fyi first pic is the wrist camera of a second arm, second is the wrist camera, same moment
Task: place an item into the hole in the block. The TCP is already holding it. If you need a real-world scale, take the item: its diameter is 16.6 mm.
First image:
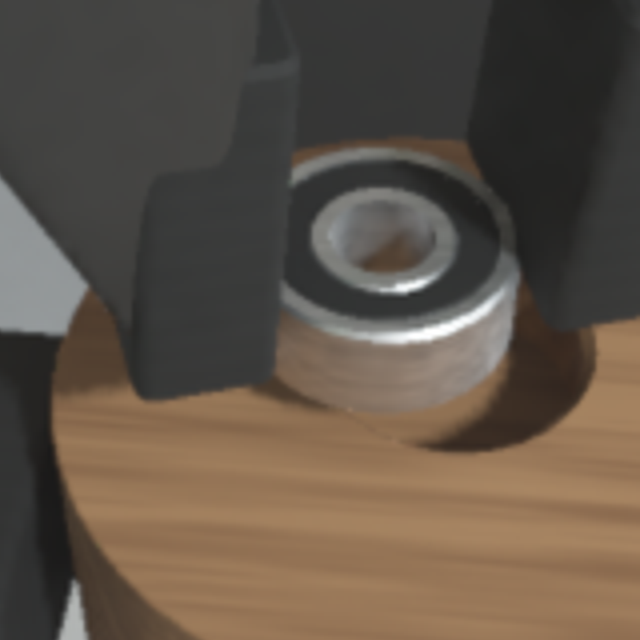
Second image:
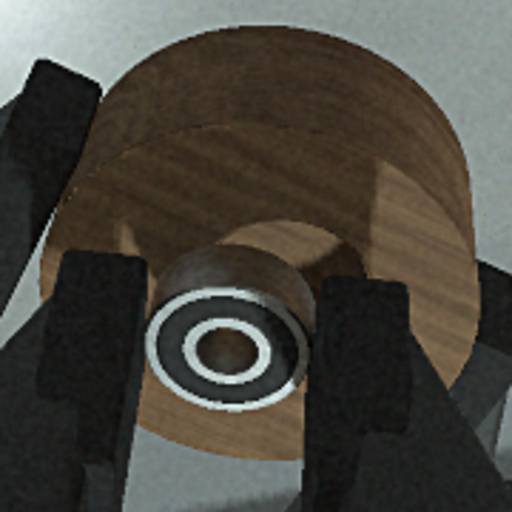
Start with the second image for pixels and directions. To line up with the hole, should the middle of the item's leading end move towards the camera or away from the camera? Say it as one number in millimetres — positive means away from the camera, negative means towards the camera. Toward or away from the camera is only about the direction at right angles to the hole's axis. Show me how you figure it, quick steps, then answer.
The second image: leading end at x=233, y=308, hole at x=285, y=291
The first image: leading end at x=379, y=312, hole at x=452, y=340
Let g be the gap along the axis, d the offset away from the second image's camera, and s the offset to the right in the second image
s ≈ -5.1 mm
In the second image it looks 2.3 mm out along the axis: 0.64 g + 0.76 d + 0.02 s = 2.3
In the first image it looks 1.3 mm out along the axis: 0.68 g - 0.68 d + 0.28 s = 1.3
Solving: g = 3.9 mm, d = -0.1 mm
Answer: 0.1

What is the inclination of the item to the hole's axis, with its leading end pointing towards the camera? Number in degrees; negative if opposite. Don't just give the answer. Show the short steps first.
Leading end at x=233, y=308
10 mm back along its center line: x=223, y=375
If it were straight, that would be at x=222, y=376
The difference has a component of 1.0 px towards the camera
At about 7.57 px/mm, that's 1.0 / 7.57 = 0.1 mm
Its back end leans asin(0.1 / 10) = 1° that way, so its leading end points away from the camera
Answer: -1

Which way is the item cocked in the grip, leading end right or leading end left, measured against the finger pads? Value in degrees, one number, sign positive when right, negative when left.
2
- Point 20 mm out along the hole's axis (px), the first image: x=477, y=101
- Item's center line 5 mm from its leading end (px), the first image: x=382, y=255
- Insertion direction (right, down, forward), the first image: [-0.06, 0.65, 0.76]
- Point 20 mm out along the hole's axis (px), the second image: x=270, y=431
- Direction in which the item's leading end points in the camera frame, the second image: [0.08, -0.59, 0.80]
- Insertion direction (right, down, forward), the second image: [0.09, -0.60, 0.79]
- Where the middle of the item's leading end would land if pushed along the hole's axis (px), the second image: x=237, y=284
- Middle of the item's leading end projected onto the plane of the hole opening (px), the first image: x=377, y=354
